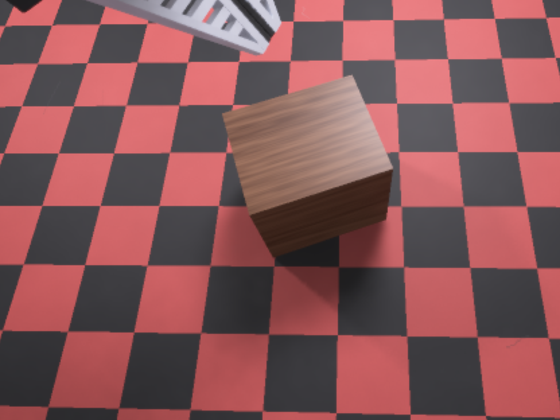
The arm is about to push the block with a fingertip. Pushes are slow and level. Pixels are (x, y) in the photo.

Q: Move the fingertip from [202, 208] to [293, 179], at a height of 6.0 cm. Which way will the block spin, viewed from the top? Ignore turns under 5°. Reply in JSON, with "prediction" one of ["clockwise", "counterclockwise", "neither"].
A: {"prediction": "counterclockwise"}

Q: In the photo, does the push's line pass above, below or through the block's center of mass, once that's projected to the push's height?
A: Below it

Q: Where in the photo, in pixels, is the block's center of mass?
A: [310, 170]

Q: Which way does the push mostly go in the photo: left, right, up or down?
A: right
